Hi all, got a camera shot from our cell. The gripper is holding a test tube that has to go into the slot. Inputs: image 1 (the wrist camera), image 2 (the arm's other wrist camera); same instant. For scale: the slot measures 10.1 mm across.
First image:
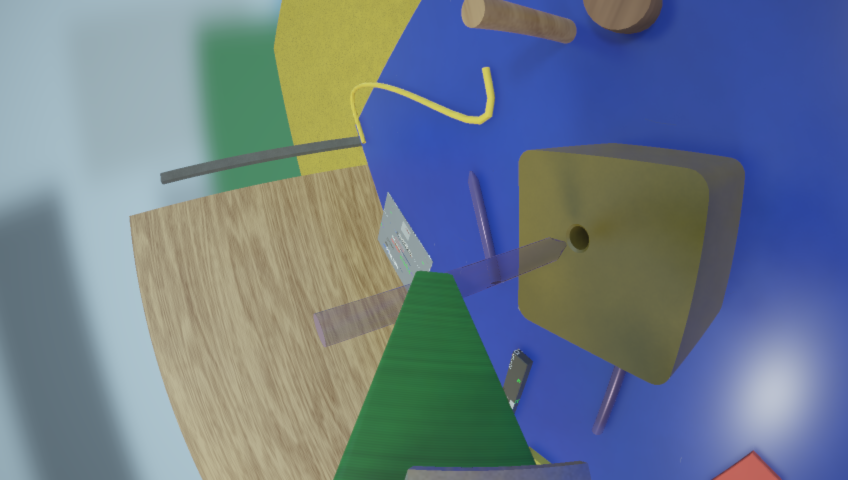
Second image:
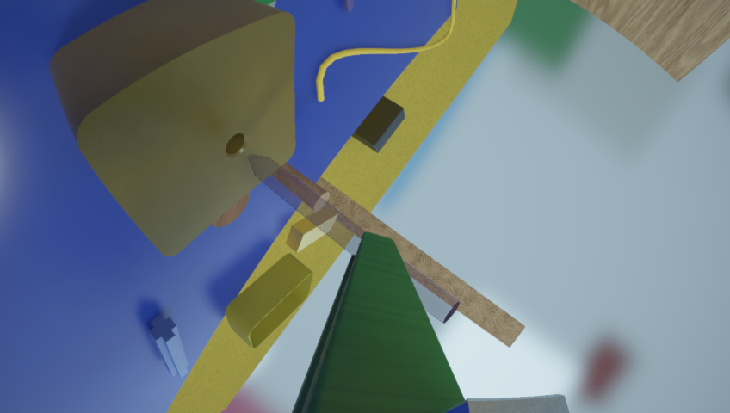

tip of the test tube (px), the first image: x=564, y=244
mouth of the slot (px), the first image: x=577, y=238
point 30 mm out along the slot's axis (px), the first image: x=528, y=257
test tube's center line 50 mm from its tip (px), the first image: x=463, y=282
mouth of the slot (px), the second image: x=236, y=145
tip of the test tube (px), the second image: x=250, y=156
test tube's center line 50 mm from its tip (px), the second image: x=344, y=231
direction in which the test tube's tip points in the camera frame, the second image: [-0.79, -0.58, 0.21]
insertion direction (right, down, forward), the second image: [-0.79, -0.58, 0.22]
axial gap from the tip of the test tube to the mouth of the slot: 9.3 mm
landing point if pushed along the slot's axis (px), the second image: x=236, y=145
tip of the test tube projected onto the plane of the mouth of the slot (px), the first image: x=578, y=238

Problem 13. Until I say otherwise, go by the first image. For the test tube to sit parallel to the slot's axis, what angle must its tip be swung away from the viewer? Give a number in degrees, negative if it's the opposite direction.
0

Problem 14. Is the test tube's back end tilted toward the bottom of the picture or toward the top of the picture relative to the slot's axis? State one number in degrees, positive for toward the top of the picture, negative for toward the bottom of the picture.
0

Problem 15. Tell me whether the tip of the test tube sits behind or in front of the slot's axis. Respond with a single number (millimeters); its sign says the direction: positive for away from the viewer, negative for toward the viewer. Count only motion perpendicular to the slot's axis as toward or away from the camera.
-0.2
